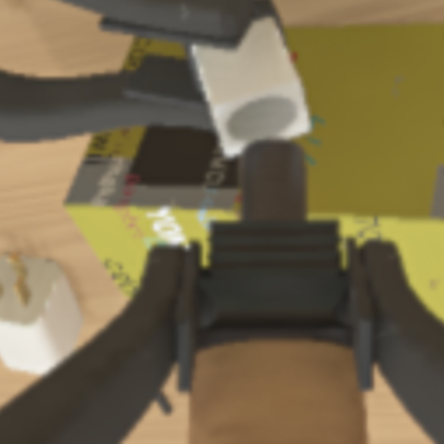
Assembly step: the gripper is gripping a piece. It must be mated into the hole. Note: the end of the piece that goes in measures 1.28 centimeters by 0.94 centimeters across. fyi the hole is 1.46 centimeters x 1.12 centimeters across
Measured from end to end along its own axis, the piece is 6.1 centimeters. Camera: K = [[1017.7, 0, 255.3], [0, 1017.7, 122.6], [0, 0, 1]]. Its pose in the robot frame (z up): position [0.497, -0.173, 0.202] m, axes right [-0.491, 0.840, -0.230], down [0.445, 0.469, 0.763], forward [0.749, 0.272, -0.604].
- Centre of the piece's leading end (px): (272, 152)
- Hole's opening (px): (262, 119)
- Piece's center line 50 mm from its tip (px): (277, 400)
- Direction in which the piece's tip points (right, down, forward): [0.00, -0.79, 0.61]
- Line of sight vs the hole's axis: 45°
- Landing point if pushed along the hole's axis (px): (266, 134)

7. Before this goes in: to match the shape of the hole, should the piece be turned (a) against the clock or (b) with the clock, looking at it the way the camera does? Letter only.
a

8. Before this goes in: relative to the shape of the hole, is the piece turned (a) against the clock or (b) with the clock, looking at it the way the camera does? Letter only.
b

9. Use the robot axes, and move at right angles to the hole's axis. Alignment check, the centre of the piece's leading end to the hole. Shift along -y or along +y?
-y

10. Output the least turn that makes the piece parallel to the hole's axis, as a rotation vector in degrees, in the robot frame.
[-8, -14, 2]

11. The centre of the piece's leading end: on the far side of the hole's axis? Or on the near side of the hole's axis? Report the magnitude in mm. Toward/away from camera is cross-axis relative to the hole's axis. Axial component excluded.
Far side, 4.2 mm

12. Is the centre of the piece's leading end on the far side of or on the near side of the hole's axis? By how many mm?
Far side, 4.2 mm

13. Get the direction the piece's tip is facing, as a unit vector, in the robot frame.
[0.11, -0.21, -0.97]

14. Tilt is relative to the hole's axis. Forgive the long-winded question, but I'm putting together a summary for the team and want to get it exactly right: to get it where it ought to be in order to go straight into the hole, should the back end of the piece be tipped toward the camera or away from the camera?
Toward

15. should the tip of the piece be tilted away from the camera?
yes

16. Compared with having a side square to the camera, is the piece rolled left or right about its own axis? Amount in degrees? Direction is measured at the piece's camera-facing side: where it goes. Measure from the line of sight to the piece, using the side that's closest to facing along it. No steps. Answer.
0°

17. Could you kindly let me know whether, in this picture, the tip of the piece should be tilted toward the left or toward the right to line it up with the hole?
The tip should be tilted toward the left.

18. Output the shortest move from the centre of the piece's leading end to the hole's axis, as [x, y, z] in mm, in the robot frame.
[-3.1, -2.9, -0.2]
